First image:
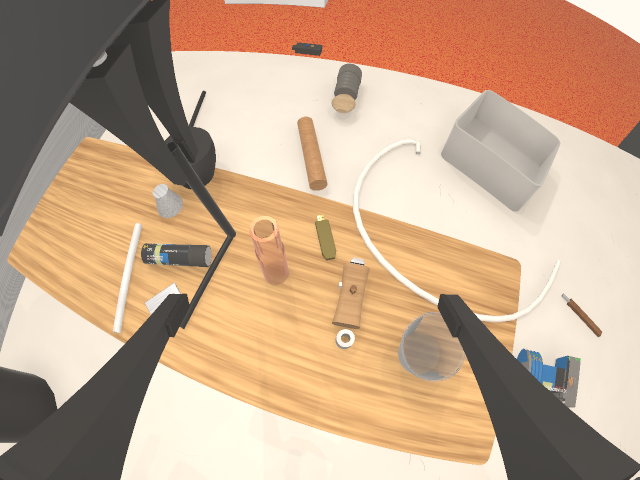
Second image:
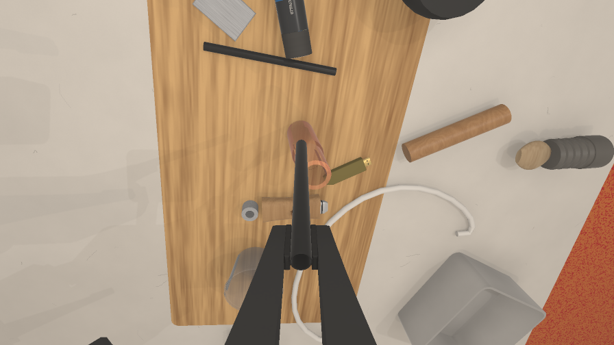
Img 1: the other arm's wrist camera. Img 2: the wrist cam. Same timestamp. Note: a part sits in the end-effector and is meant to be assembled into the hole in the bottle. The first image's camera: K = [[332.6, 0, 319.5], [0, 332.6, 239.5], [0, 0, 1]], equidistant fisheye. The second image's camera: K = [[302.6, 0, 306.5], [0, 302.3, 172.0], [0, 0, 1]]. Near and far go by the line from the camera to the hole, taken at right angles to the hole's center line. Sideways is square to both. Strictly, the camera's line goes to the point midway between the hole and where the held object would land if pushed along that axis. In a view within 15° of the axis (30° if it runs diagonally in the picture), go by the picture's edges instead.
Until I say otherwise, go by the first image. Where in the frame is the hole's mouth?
(263, 228)
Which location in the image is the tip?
(231, 234)
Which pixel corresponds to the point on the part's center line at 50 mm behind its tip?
(209, 202)
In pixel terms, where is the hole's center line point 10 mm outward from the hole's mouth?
(261, 221)
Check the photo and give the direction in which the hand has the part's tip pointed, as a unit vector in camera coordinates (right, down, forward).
[0.02, 0.34, 0.94]
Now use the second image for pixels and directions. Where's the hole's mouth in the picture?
(315, 175)
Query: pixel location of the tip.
(301, 144)
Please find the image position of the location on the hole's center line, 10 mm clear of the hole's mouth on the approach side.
(317, 182)
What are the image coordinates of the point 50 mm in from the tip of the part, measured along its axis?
(301, 180)
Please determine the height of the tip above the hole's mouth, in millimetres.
0.5 mm
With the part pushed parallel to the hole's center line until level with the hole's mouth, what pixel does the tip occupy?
(301, 144)
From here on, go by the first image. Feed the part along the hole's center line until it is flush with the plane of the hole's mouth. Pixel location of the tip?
(231, 234)
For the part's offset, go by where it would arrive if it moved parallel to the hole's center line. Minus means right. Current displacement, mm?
22.7 mm
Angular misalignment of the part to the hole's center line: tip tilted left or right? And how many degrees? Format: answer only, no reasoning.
Right, 5°
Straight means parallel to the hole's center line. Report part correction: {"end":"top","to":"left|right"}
{"end":"top","to":"right"}
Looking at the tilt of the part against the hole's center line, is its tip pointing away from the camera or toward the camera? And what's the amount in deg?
Away, 5°
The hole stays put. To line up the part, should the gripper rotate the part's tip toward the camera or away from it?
Rotate the tip 5° toward the camera.
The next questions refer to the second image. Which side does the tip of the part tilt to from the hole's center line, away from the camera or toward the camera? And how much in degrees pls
Away, 3°
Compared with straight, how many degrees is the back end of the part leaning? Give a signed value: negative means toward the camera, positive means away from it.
-3°
